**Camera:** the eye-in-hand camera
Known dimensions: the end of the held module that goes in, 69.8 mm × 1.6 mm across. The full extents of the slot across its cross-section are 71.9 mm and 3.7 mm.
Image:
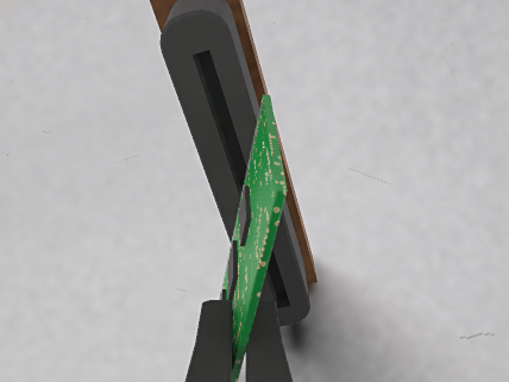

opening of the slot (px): (248, 196)
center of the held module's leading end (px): (236, 232)
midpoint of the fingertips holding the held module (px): (238, 307)
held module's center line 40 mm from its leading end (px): (239, 355)
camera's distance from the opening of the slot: 13.7 cm
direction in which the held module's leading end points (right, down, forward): [-0.02, -0.52, 0.85]
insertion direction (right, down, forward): [0.00, -0.53, 0.85]
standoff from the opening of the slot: 3 mm
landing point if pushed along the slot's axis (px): (236, 224)
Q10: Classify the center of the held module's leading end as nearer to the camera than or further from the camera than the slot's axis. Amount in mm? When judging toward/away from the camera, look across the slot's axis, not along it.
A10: further, 8 mm
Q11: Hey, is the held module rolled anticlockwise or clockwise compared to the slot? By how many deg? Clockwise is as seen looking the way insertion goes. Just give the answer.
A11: clockwise, 26°
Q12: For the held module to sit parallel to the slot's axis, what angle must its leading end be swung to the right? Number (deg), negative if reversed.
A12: +1
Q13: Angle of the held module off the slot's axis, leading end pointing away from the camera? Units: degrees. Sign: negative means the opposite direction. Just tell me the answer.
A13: 0
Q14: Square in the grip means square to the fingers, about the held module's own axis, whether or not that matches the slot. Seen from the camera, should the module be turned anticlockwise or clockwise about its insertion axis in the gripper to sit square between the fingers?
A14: Anticlockwise
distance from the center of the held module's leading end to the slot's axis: 8 mm
